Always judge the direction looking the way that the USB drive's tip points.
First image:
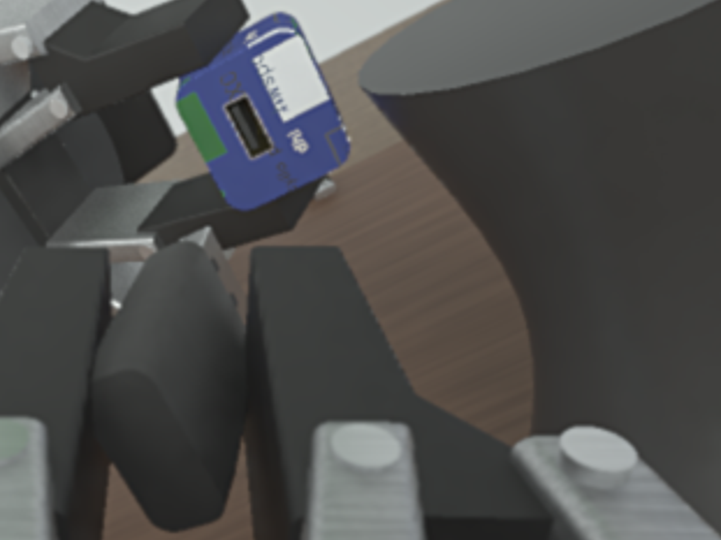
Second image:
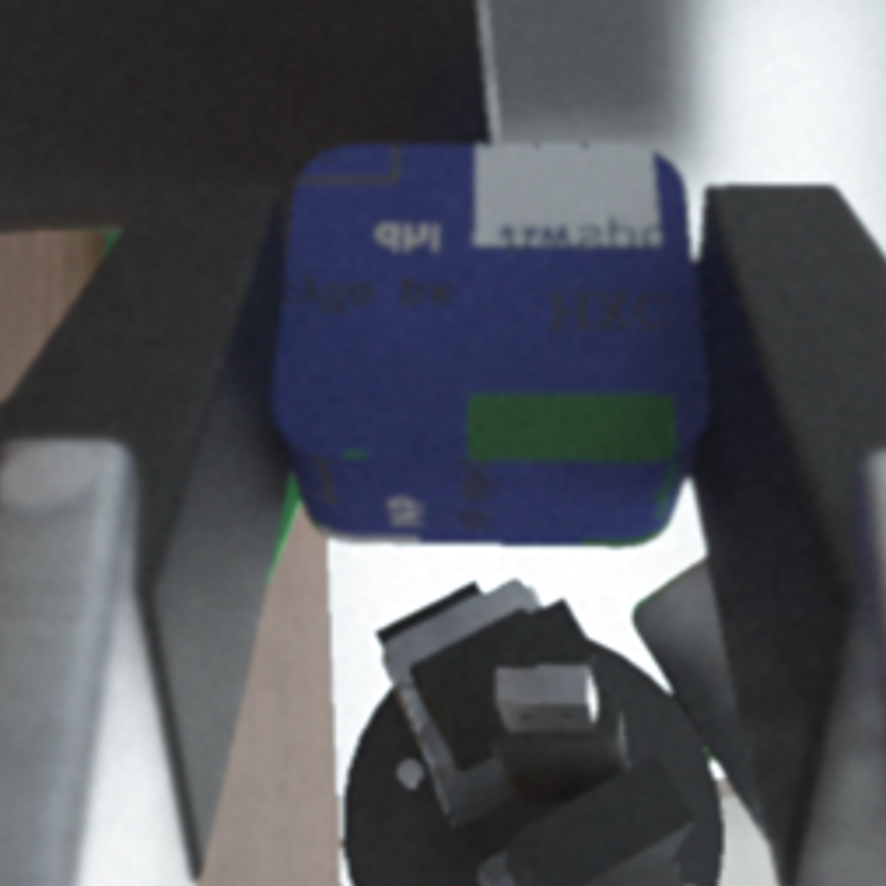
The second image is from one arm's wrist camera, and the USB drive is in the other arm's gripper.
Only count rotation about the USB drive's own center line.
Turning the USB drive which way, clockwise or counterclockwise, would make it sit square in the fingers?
clockwise

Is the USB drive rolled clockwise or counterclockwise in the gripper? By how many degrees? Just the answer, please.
counterclockwise, 28°
